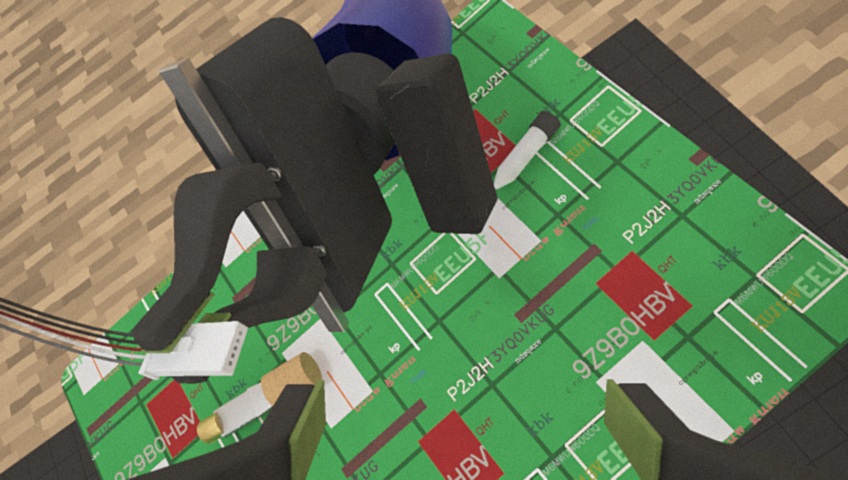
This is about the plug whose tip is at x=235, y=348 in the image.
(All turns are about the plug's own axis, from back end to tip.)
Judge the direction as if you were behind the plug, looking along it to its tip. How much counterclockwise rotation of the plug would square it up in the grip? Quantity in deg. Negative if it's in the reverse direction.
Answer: 17
